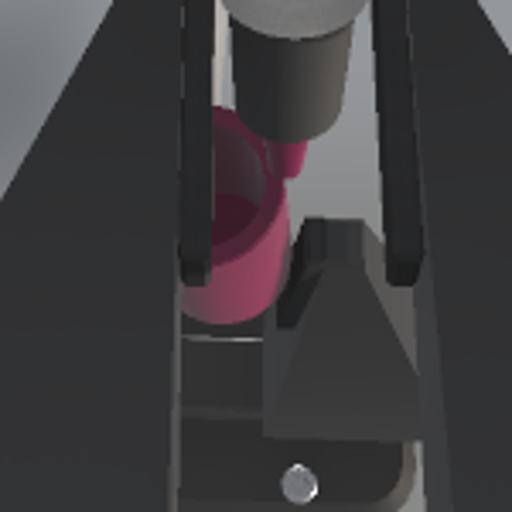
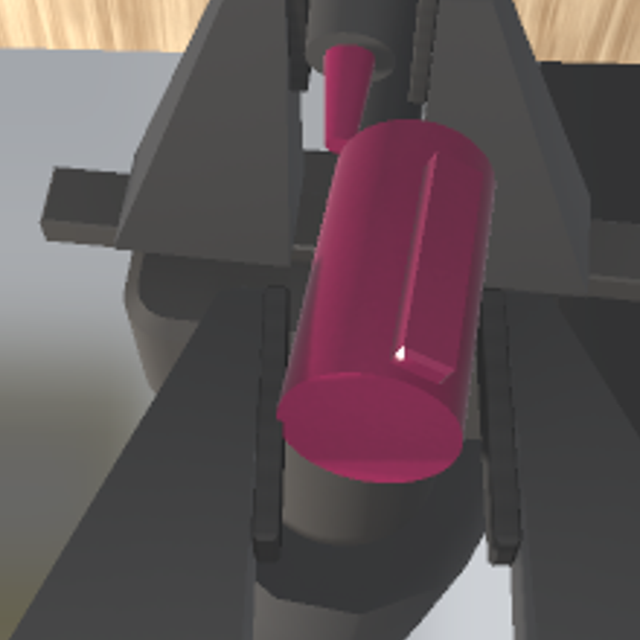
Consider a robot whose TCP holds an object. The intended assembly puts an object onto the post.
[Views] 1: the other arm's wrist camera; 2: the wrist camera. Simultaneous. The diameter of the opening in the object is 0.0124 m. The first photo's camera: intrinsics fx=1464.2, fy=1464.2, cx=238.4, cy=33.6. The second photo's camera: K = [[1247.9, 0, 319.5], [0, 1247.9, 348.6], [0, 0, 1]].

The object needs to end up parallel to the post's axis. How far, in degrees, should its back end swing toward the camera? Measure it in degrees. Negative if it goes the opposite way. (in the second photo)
-19

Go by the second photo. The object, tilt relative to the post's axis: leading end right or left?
Right
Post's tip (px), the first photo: (285, 165)
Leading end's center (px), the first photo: (200, 184)
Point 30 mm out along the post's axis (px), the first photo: (278, 321)
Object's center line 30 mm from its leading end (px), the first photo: (221, 250)
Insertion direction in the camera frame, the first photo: [0.00, -0.64, -0.76]
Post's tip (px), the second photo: (339, 146)
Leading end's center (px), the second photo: (415, 178)
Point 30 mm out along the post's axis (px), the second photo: (304, 425)
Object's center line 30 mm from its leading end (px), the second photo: (371, 415)
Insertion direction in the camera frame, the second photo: [0.12, -0.94, 0.32]
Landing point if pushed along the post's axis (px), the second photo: (417, 154)
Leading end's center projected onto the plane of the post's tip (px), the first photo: (199, 167)

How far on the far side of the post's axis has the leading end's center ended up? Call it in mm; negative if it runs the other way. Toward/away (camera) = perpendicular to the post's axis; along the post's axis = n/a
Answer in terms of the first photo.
-0.2
